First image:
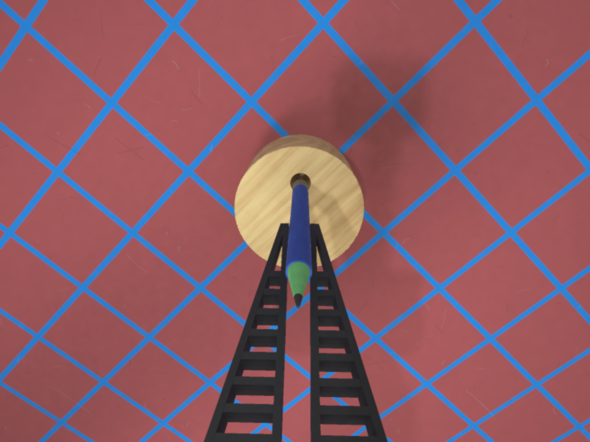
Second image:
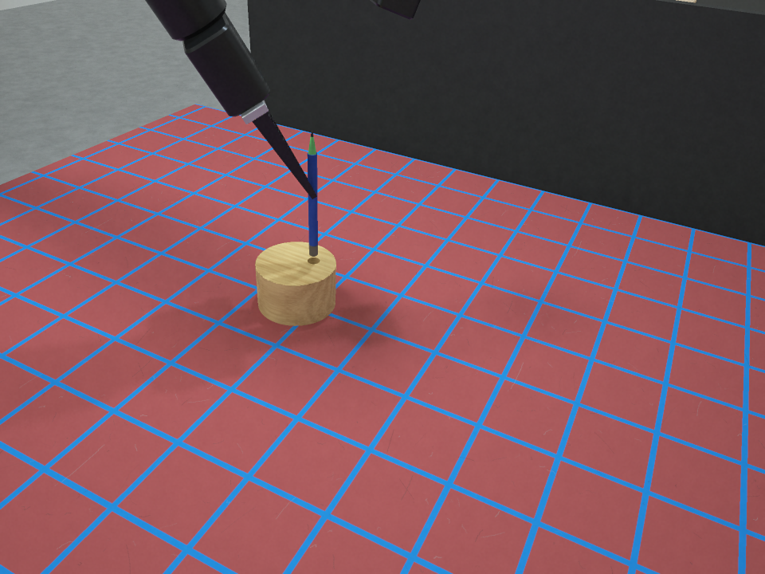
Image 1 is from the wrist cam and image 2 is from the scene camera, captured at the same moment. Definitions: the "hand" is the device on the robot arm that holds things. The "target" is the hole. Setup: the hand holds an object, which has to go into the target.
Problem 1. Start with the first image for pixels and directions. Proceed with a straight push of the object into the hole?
Yes. It's lined up and straight, so guide it straight in.
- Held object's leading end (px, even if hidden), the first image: (300, 186)
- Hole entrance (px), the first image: (300, 183)
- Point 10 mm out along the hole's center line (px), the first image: (300, 188)
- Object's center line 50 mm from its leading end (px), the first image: (299, 219)
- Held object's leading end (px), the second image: (313, 254)
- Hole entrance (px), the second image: (313, 260)
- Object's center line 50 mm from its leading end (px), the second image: (312, 203)
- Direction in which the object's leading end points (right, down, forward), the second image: [-0.05, 0.81, 0.58]
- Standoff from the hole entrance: 6.0 mm
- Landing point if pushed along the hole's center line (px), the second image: (313, 260)
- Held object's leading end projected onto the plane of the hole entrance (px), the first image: (300, 183)
